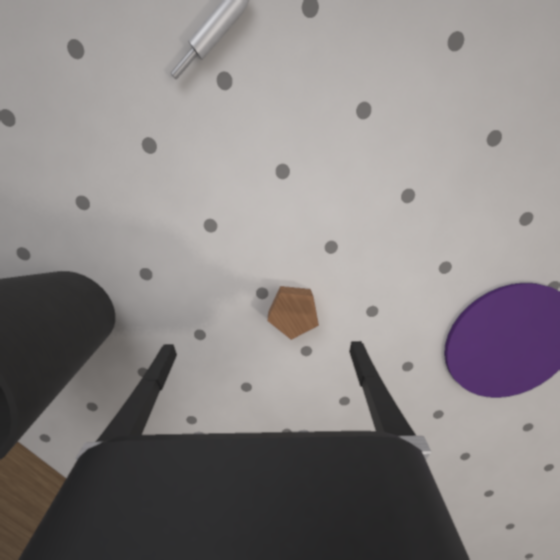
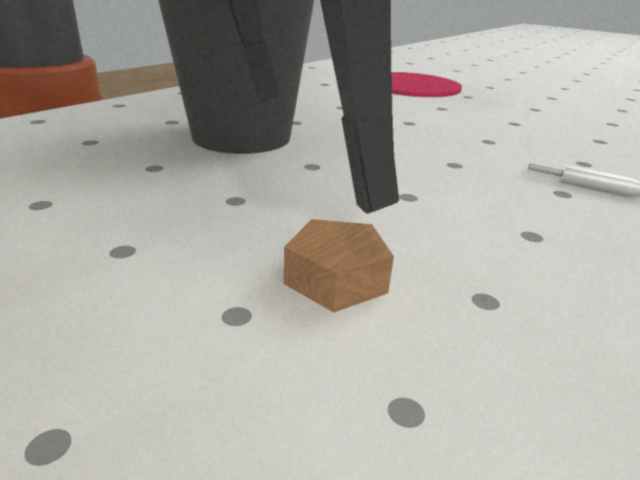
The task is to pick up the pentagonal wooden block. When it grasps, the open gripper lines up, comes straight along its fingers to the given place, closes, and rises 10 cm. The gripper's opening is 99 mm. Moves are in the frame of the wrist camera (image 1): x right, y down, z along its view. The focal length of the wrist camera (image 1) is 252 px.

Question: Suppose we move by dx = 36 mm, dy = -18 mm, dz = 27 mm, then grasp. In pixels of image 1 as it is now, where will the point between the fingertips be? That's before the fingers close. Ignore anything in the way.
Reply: (318, 311)

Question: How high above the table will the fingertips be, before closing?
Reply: 14 mm

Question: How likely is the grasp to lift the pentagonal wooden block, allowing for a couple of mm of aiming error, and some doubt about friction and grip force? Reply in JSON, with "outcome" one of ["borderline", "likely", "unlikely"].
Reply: {"outcome": "borderline"}

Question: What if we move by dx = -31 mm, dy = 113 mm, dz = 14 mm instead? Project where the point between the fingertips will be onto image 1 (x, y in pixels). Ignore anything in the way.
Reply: (214, 523)

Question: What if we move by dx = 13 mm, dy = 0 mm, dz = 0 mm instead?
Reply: (285, 347)

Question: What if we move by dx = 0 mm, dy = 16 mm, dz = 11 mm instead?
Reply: (264, 368)

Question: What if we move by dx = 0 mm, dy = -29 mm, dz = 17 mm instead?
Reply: (264, 294)

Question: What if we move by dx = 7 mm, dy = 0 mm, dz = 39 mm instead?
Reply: (276, 333)

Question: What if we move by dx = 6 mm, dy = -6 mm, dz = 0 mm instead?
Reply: (274, 337)

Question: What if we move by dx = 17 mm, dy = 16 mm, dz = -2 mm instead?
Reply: (292, 377)

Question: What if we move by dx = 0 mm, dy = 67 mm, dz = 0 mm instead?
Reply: (262, 465)
